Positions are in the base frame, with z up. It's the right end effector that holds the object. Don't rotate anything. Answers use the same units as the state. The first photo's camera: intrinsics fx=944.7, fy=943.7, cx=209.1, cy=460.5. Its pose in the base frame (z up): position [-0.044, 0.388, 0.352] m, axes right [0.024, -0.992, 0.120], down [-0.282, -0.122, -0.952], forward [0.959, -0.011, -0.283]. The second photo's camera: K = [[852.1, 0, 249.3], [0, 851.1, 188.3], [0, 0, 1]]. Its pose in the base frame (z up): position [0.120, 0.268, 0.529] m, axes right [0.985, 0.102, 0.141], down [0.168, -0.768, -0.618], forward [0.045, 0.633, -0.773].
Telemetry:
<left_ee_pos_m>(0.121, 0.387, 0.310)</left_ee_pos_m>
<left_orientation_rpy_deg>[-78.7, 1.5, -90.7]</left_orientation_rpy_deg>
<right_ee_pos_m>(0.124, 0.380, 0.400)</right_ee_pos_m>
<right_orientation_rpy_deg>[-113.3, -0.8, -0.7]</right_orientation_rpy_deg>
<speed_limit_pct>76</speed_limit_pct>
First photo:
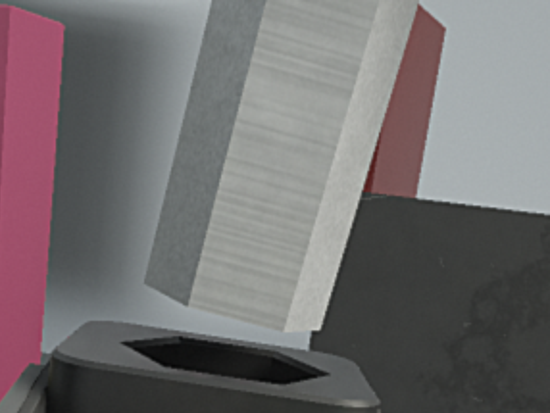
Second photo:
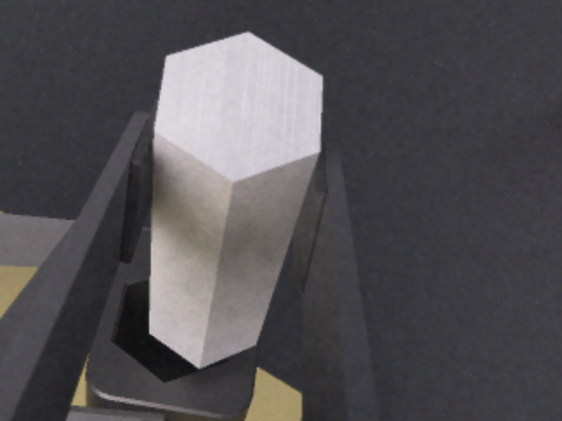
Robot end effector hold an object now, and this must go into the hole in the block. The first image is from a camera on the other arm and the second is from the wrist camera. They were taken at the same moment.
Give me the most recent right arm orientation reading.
[-113.3, -0.8, -0.7]
